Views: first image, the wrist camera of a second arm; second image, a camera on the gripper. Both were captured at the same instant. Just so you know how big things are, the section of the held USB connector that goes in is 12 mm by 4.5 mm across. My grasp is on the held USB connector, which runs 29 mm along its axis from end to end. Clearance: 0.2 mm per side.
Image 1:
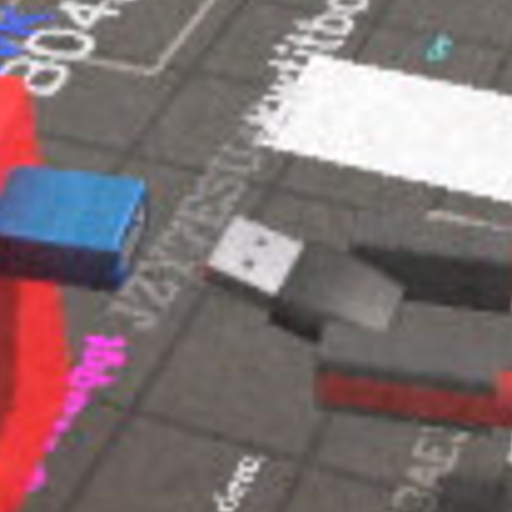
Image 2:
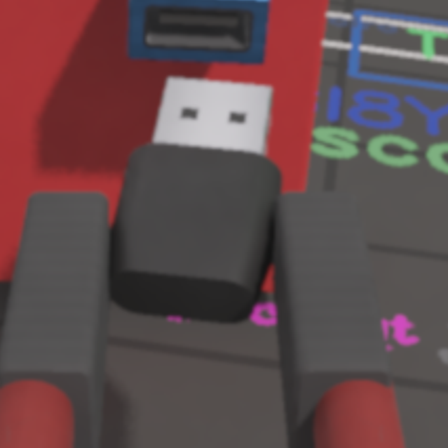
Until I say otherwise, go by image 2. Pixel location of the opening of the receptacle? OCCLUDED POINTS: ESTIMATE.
(198, 28)
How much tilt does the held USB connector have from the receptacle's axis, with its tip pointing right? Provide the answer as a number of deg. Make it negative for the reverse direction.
9
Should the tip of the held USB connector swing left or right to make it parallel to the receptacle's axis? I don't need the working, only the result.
Left
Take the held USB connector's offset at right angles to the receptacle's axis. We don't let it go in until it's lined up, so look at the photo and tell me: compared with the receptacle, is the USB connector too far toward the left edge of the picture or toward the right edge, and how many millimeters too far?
Toward the right edge, 2.3 mm
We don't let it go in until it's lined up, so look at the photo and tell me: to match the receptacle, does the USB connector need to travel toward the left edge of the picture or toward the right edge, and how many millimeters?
Toward the left edge, 2.3 mm
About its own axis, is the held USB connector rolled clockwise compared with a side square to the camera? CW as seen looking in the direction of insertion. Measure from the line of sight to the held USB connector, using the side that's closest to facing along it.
No
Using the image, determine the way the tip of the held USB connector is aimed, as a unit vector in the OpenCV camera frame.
[0.15, -0.77, 0.62]
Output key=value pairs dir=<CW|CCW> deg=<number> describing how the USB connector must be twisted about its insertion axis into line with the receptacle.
dir=CW deg=3
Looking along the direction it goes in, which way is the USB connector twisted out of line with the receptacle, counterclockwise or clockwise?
It's twisted 3° counterclockwise out of line.
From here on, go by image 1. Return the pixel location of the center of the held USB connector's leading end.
(219, 247)
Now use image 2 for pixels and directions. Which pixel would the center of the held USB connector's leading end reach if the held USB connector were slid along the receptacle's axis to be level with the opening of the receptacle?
(217, 44)
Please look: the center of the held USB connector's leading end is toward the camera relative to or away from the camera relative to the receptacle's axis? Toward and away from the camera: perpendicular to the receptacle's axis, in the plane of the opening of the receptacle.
Away
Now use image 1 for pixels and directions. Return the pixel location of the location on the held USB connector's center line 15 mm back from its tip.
(305, 286)
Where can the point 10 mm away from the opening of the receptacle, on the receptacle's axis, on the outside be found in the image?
(193, 244)
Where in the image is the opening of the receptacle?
(133, 236)
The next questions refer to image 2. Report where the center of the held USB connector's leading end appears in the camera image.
(220, 95)
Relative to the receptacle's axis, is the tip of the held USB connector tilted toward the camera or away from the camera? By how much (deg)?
14° toward
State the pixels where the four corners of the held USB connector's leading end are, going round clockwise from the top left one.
(167, 76), (272, 85), (271, 114), (168, 105)
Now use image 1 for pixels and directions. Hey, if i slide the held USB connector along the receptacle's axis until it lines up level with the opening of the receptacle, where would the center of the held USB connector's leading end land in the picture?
(138, 236)
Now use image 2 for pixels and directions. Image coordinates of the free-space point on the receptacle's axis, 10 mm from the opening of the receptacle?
(199, 65)
